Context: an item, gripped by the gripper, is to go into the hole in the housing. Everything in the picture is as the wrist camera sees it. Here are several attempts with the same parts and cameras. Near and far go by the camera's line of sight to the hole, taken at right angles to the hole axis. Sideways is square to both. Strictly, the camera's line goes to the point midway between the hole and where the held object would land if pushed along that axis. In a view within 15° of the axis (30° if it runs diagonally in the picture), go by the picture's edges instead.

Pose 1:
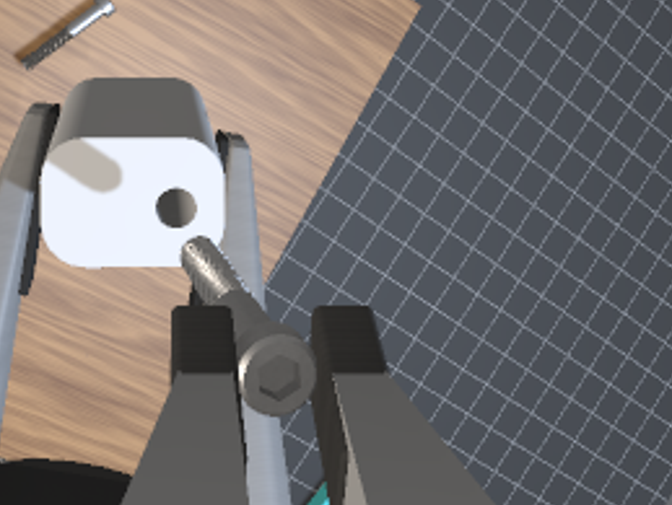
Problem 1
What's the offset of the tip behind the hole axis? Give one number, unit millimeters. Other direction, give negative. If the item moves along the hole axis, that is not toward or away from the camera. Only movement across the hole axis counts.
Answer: +3
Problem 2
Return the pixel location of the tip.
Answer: (199, 255)

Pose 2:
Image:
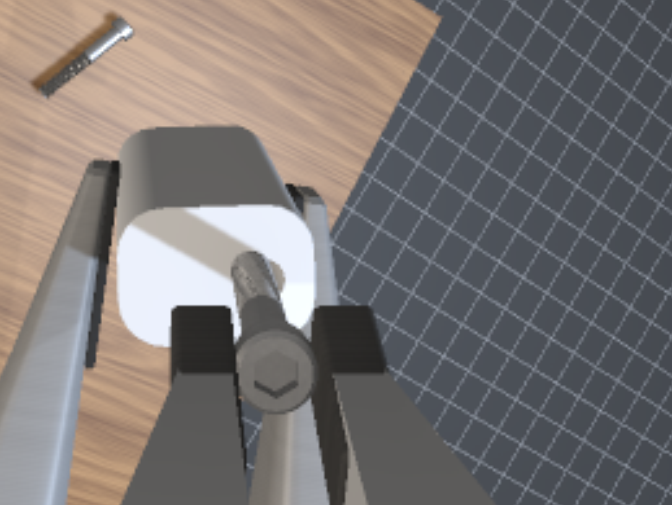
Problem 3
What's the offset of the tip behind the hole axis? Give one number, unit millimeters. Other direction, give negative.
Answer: -2
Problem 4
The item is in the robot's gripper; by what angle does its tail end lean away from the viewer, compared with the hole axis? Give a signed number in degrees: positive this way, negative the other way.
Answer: -5
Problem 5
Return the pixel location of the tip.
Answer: (250, 270)

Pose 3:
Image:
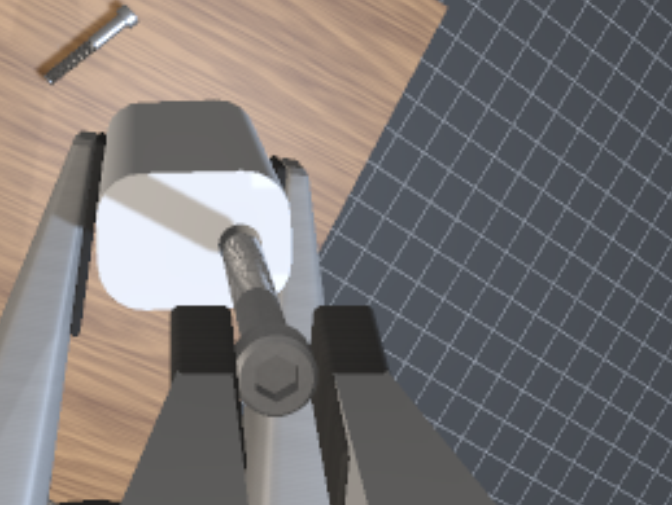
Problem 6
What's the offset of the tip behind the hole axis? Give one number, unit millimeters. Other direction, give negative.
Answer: 0
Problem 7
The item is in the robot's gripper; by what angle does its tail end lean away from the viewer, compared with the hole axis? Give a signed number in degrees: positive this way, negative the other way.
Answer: 0
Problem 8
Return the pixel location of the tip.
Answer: (242, 251)

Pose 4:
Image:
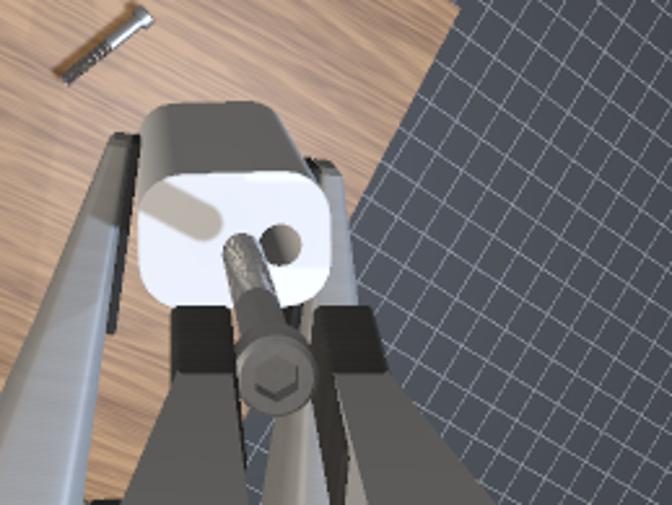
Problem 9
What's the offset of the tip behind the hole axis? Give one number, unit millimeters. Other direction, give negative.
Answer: -2
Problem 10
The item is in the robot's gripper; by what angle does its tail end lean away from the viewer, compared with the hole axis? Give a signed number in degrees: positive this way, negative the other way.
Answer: 0
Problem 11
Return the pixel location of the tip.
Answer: (242, 251)

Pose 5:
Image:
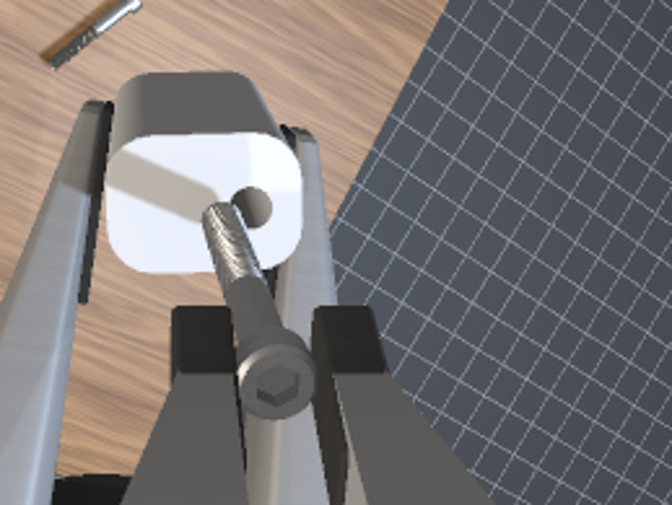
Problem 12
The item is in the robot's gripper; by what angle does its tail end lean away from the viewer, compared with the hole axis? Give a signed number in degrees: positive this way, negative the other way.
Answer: +9
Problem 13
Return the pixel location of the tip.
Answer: (221, 219)

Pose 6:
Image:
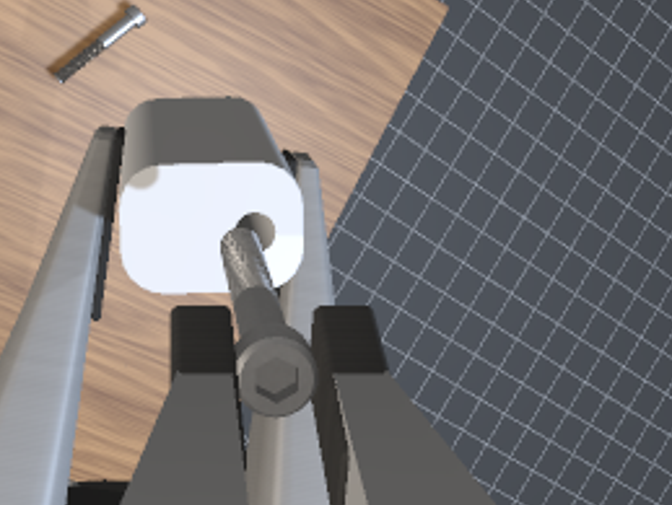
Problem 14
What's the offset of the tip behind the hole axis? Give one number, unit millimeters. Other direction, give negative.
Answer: -3
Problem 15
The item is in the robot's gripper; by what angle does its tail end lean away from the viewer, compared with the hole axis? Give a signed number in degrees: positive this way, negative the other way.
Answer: +1
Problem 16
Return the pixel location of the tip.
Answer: (239, 246)

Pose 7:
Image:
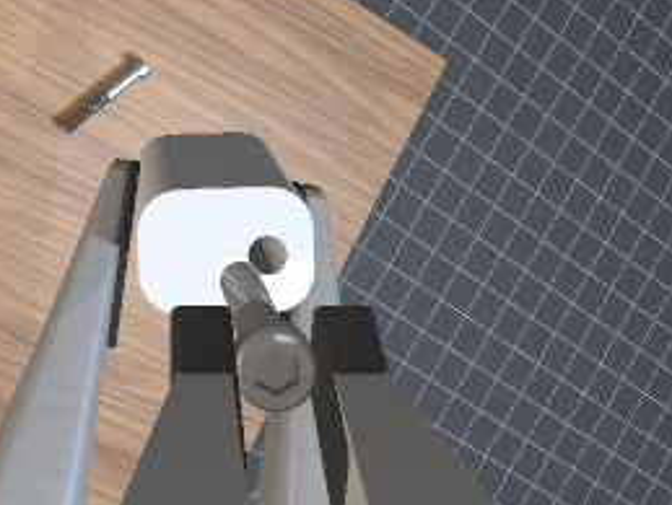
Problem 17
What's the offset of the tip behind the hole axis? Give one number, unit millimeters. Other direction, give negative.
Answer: -4
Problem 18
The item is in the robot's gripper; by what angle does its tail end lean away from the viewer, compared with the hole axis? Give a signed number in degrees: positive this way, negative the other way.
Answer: -3
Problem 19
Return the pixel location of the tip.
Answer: (240, 280)

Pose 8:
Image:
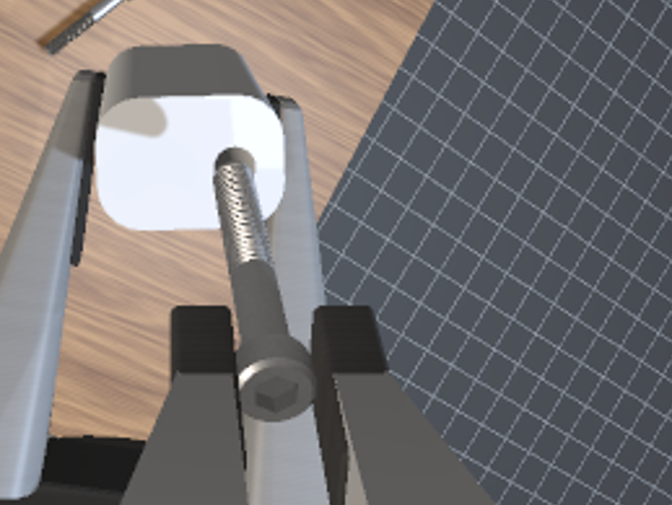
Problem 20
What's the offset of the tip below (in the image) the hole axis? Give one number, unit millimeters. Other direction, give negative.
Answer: -1
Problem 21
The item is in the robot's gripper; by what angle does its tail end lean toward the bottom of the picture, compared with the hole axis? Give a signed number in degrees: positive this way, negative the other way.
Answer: +19
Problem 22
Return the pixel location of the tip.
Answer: (232, 177)
